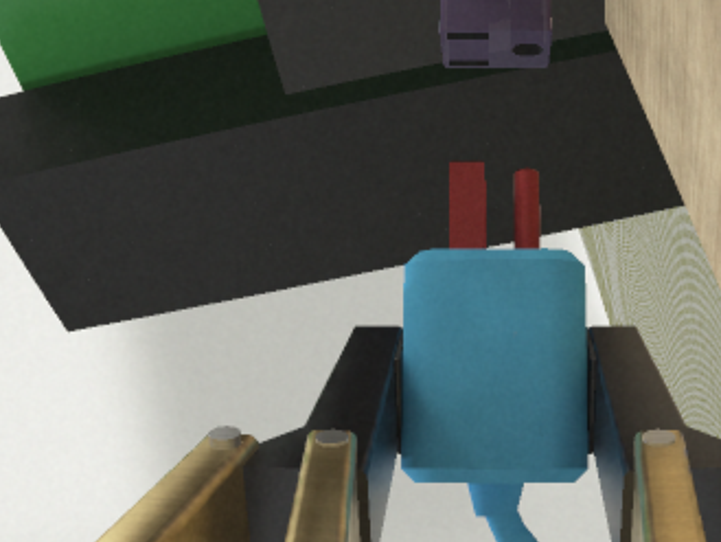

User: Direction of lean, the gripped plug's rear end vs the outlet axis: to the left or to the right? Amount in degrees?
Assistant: 0 degrees
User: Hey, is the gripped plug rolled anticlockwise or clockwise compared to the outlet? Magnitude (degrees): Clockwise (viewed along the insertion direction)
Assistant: 1 degree anticlockwise
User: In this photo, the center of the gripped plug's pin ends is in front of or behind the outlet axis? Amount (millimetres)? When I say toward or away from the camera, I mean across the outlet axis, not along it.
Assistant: 11 mm behind
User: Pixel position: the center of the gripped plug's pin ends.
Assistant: [495, 171]
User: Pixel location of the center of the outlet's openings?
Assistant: [495, 49]
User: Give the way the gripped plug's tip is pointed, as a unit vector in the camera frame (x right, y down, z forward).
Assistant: [0.00, -0.96, 0.28]
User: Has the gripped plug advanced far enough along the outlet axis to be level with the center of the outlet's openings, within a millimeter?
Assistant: no
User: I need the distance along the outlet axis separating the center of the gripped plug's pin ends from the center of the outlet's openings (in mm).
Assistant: 20
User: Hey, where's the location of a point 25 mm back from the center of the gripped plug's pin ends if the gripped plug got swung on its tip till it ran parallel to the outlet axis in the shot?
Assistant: [495, 301]
